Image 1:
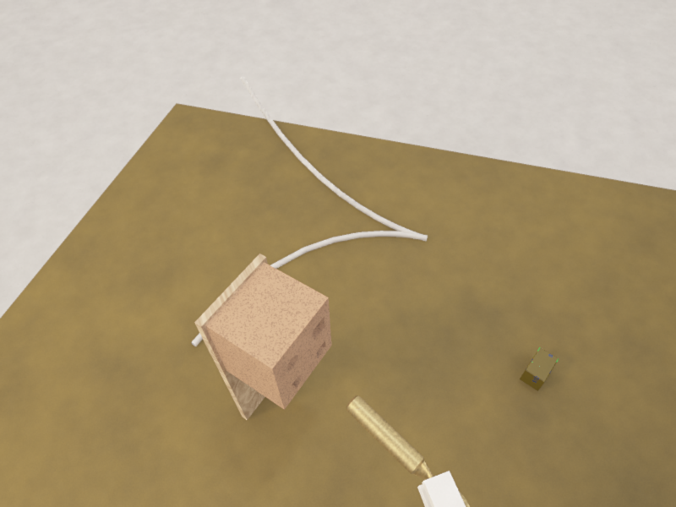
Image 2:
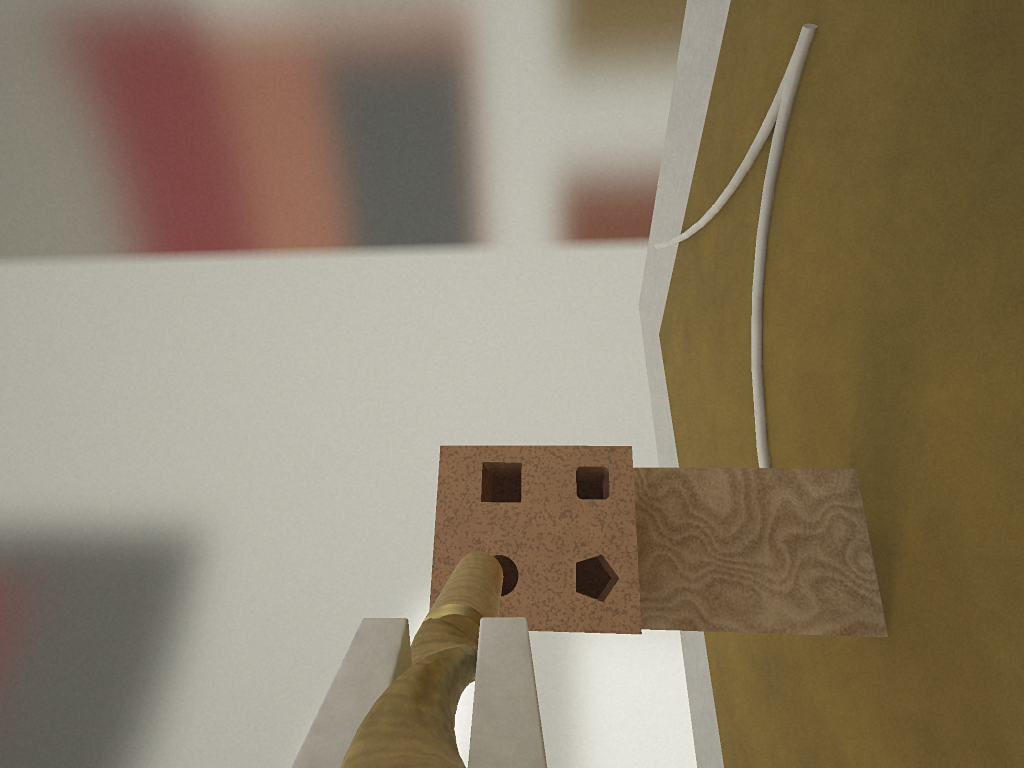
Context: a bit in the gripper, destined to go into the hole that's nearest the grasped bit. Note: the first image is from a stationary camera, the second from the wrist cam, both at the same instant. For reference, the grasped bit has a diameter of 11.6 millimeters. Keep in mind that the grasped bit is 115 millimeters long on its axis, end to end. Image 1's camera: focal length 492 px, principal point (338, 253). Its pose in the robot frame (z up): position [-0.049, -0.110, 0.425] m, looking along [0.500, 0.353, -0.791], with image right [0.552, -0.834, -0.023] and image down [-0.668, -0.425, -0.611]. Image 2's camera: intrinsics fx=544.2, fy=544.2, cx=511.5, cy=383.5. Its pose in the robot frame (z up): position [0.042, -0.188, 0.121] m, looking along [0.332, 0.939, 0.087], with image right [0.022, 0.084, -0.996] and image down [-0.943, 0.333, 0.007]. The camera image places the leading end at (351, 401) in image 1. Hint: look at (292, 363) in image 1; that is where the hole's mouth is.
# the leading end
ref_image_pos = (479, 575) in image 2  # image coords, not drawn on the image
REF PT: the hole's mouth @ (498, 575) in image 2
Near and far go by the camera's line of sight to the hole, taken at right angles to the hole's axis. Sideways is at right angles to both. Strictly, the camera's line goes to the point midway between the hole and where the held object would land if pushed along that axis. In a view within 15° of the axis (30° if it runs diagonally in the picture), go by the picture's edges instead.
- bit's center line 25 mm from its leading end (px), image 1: (383, 432)
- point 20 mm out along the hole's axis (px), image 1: (318, 380)
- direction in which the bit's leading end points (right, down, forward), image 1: [-0.71, -0.59, 0.38]
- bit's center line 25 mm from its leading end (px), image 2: (470, 601)
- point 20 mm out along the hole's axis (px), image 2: (491, 575)
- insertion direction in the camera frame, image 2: [0.08, 0.33, 0.94]
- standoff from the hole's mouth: 44.1 mm
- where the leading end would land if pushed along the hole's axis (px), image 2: (498, 576)
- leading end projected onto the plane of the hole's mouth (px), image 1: (291, 364)

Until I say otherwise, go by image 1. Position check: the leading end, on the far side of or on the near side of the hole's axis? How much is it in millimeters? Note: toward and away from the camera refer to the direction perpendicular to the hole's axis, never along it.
0.0 mm

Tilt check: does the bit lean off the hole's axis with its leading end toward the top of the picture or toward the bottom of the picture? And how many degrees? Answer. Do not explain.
up, 12°

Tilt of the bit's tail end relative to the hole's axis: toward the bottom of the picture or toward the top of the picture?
down
